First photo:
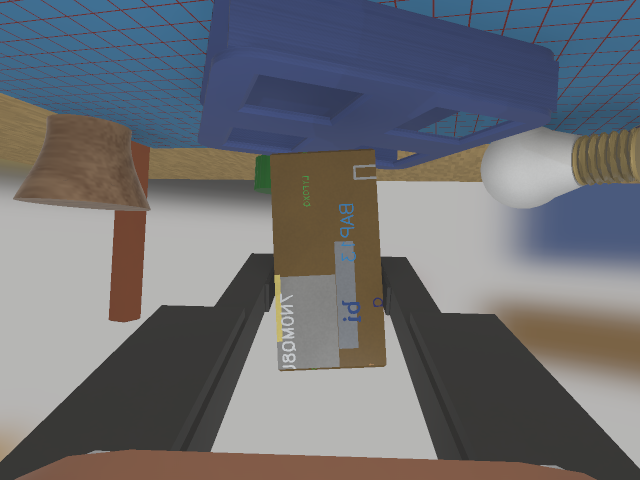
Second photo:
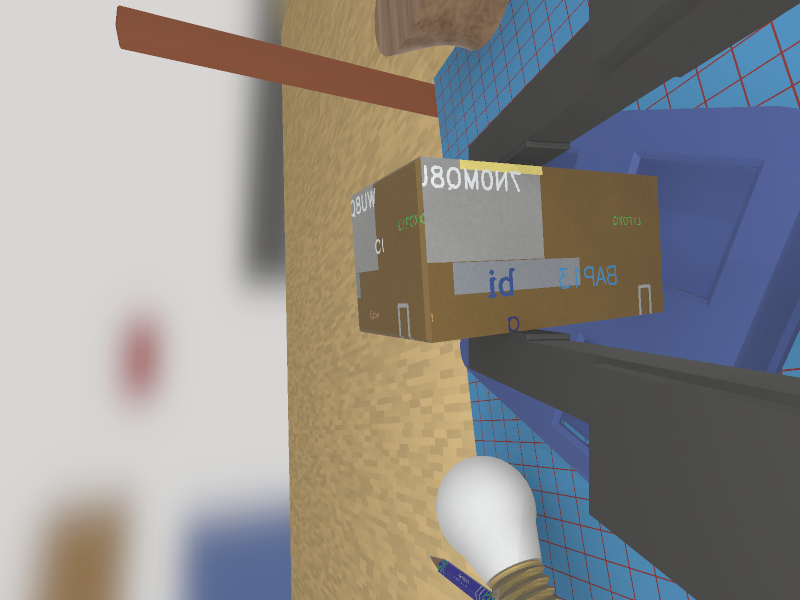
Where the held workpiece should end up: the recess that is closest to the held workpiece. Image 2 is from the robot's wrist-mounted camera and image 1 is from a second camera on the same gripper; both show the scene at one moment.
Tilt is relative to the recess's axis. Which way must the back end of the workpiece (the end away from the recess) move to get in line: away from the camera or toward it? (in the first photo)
Away from the camera
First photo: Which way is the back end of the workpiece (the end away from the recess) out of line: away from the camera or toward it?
Toward it
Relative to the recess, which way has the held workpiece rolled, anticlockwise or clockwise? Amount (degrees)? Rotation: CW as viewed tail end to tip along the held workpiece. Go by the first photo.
19.8 degrees anticlockwise
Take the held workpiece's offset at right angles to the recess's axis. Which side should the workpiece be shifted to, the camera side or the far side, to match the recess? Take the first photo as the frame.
The camera side, 4.7 mm.
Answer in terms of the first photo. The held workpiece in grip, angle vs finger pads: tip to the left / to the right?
Left
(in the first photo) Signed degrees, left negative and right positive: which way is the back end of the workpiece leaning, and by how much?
+5.5°
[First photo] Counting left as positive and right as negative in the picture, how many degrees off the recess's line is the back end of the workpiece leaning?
-5.5°
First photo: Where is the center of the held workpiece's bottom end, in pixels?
(322, 163)
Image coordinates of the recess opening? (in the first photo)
(299, 104)
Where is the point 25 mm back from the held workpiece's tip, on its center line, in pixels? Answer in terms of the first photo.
(326, 230)
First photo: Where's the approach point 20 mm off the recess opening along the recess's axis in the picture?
(296, 159)
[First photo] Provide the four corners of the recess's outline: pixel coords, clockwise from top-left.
(259, 77), (365, 96), (329, 124), (242, 110)
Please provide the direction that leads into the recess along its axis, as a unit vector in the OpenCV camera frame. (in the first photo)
[0.05, -1.00, 0.01]
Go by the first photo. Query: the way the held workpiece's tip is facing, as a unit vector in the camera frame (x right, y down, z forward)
[-0.05, -1.00, 0.06]
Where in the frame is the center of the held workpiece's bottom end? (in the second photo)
(604, 250)
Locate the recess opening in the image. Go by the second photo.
(668, 223)
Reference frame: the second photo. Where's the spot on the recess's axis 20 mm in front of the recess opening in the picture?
(620, 216)
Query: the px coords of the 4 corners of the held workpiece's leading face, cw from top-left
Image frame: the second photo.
(557, 204), (656, 180), (662, 308), (563, 307)
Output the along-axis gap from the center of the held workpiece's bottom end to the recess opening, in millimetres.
20.0
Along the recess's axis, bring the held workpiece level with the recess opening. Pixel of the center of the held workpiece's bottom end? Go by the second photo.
(651, 255)
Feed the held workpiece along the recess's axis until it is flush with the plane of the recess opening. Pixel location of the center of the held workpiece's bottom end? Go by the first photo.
(325, 110)
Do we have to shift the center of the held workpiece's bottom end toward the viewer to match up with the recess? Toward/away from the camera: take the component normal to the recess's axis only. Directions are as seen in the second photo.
Yes
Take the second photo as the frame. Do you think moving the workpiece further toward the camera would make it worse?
No
